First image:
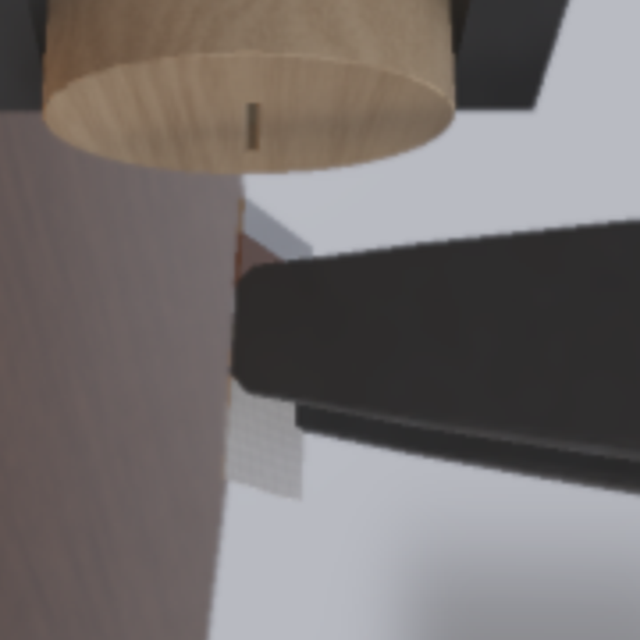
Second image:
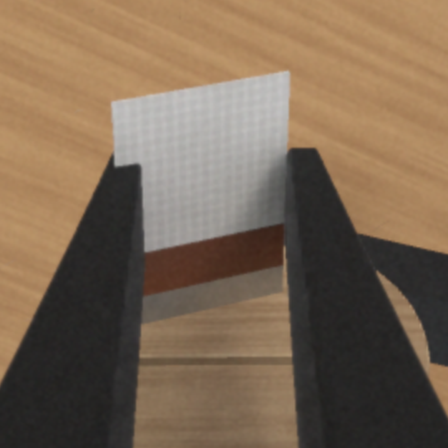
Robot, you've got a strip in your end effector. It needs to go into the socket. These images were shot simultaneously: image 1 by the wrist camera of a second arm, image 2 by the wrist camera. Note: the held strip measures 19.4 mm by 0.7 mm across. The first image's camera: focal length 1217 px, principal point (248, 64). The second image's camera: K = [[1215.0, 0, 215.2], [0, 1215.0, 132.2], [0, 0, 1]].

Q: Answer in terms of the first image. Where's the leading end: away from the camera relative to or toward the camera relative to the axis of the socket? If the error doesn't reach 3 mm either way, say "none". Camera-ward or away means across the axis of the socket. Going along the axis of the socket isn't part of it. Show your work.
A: The first image: leading end at (278, 223), socket at (252, 129)
The second image: leading end at (203, 308), socket at (213, 359)
Let g be the gap along the axis, d the offset away from the first image's camera, and s the offset to the right in the first image
s ≈ 3.0 mm
In the first image it looks 10.8 mm out along the axis: 0.96 g + 0.28 d = 10.8
In the second image it looks -0.3 mm across the axis (right is positive): -0.98 d - 0.18 s = -0.3
Solving: g = 11.3 mm, d = -0.2 mm
=> none

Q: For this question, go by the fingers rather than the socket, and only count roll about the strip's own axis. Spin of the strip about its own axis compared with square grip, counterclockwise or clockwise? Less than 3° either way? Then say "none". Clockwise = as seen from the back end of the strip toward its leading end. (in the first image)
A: Counterclockwise

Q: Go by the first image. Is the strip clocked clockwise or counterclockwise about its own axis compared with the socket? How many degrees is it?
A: Counterclockwise, 25°

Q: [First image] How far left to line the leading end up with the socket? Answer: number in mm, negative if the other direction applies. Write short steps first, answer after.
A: Leading end at (278, 223), socket at (252, 129)
Gap along the axis ≈ 11.4 mm
Pushed straight in, it lands at (277, 129)
Its miss has a component of 25.0 px right
Scale that way ≈ 8.39 px/mm
Offset = 25.0 / 8.39 = 3.0 mm
=> 3.0

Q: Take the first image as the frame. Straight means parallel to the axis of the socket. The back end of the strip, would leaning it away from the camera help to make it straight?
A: Yes

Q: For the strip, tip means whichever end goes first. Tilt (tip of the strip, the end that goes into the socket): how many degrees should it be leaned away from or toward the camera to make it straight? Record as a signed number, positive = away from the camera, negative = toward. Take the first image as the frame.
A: -6°

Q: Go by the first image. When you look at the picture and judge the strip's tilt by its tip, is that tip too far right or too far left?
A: The tip is too far right.

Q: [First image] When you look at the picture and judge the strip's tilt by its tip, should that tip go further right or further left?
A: The tip should go further left.

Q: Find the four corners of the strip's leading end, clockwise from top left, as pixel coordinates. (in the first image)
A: (239, 197), (245, 196), (312, 246), (307, 247)

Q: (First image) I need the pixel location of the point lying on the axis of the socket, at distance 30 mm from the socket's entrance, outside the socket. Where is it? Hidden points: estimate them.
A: (252, 389)

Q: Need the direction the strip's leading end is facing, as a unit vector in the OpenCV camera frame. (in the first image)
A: [0.06, -0.91, 0.42]

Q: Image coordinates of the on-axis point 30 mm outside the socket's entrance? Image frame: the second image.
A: (185, 164)

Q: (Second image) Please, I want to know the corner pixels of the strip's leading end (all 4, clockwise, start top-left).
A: (123, 324), (279, 288), (281, 292), (125, 328)

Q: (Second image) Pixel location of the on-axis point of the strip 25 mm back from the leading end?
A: (202, 124)

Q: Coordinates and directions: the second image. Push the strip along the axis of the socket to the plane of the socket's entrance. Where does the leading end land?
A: (213, 377)

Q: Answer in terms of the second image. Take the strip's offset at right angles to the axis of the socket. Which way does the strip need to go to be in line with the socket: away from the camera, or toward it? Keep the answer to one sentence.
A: It needs to go away from the camera.
